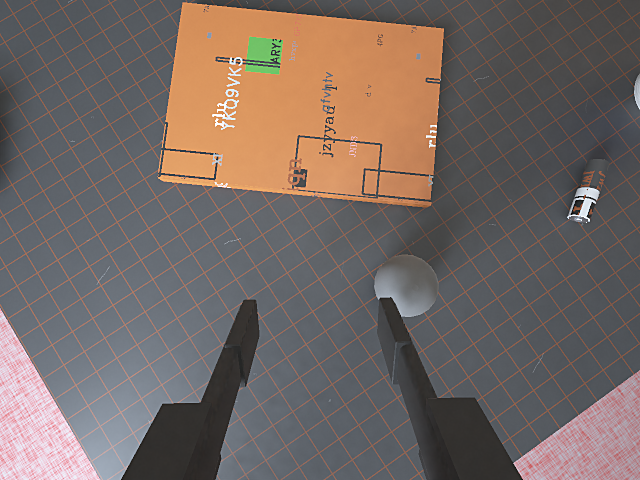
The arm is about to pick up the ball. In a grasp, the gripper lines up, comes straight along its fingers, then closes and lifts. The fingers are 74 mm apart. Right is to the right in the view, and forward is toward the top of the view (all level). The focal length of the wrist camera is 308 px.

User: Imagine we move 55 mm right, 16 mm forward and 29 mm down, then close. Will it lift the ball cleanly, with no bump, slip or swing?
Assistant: Yes.
